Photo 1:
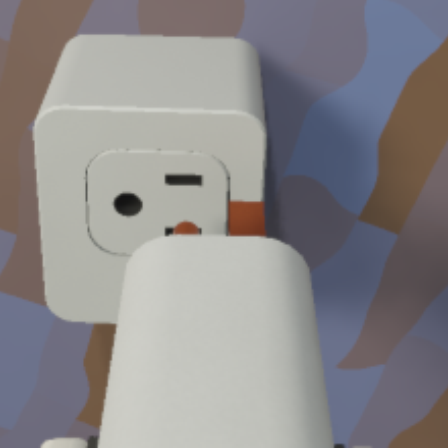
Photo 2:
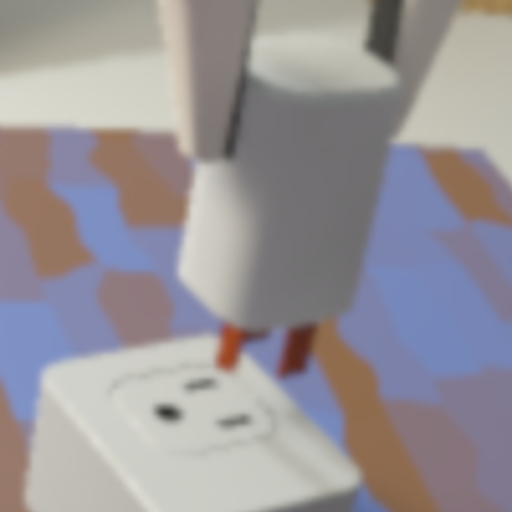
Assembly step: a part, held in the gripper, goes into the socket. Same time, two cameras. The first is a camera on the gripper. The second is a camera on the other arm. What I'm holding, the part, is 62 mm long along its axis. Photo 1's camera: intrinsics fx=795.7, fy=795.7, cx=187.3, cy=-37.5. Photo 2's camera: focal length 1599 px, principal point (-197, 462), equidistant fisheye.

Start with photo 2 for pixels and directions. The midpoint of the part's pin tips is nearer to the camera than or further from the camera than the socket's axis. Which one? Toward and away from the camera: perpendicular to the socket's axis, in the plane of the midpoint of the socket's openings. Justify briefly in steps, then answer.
Photo 2: leading end at (250, 362), socket at (194, 407)
Photo 1: leading end at (217, 230), socket at (157, 205)
Let g be the gap along the axis, d the offset away from photo 2's camera, and s the offset to the right in photo 2
s ≈ 8.7 mm
In photo 2 it looks 10.7 mm out along the axis: 0.83 g + 0.55 d - 0.01 s = 10.7
In photo 1 it looks 3.2 mm out along the axis: 0.63 g - 0.65 d + 0.43 s = 3.2
Solving: g = 7.6 mm, d = 8.2 mm
Answer: Further
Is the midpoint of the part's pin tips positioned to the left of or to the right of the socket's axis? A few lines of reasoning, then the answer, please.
Leading end at (250, 362), socket at (194, 407)
Gap along the axis ≈ 7.6 mm
Pushed straight in, it lands at (243, 394)
Its miss has a component of 45.1 px to the right
Scale that way ≈ 5.18 px/mm
Offset = 45.1 / 5.18 = 8.7 mm
Answer: Right
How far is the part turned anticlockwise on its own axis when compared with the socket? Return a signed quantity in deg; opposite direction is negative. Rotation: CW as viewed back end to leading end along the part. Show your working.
Across its leading end, its midline runs from (215, 369) to (284, 355)
Matched to the socket, that would run from (215, 369) to (285, 355)
So it's rolled about 1° anticlockwise
Answer: 1
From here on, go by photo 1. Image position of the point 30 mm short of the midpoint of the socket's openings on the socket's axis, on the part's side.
(143, 325)
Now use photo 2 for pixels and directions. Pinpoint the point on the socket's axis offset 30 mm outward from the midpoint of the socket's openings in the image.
(222, 271)
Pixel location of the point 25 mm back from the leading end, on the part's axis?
(275, 248)
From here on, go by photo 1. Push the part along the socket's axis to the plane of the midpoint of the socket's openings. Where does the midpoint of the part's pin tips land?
(218, 204)
